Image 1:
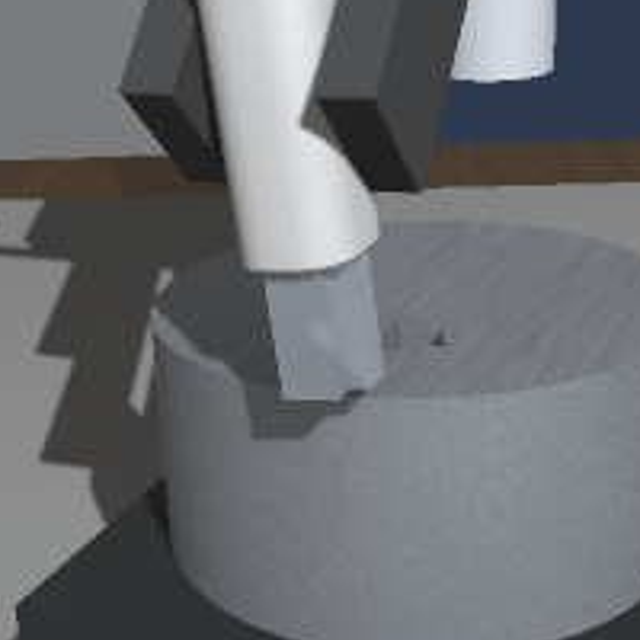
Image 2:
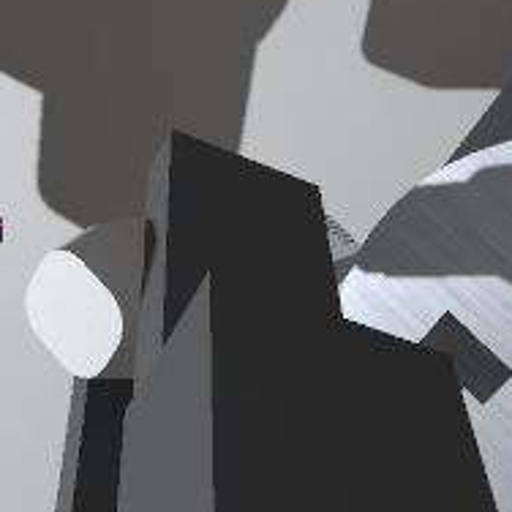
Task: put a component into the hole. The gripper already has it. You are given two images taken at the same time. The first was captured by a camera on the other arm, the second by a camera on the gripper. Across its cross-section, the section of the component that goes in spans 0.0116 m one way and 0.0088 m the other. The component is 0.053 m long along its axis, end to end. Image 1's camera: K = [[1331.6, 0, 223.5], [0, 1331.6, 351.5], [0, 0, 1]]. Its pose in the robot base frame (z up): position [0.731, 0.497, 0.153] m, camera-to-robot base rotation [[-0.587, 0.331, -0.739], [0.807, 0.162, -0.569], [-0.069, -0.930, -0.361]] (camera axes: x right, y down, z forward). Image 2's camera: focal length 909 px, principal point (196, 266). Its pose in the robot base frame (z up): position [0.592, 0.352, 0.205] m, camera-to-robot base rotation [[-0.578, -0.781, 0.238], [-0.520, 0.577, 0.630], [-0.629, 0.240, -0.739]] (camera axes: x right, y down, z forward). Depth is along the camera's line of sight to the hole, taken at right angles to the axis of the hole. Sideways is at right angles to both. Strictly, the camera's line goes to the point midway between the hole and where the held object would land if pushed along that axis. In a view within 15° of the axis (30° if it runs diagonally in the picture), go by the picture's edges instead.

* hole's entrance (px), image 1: (409, 334)
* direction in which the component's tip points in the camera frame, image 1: [0.17, 0.93, 0.31]
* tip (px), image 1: (331, 382)
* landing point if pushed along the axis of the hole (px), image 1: (332, 410)

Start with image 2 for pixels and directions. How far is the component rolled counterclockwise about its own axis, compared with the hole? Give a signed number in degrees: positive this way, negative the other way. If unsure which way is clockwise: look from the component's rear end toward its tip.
1
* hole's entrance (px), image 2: (465, 357)
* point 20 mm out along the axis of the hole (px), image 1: (407, 182)

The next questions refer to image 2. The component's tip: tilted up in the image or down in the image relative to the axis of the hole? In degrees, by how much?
down, 2 degrees

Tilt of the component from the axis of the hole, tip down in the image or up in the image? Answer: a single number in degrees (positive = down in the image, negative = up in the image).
2
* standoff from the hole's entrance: 3.4 mm

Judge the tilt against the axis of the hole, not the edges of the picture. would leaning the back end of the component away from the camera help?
yes
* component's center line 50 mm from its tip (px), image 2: (93, 308)

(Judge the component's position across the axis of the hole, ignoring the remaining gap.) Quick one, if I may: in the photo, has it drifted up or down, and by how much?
Up, 24.0 mm

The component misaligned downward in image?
No
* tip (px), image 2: (325, 239)

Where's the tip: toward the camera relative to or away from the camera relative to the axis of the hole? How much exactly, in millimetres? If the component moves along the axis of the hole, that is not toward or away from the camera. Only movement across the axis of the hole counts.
away, 7.6 mm

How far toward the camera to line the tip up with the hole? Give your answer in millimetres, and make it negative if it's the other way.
7.6
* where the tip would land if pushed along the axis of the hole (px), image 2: (337, 234)
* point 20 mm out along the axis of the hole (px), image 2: (397, 409)
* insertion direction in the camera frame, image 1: [0.07, 0.93, 0.36]
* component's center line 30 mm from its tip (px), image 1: (291, 117)
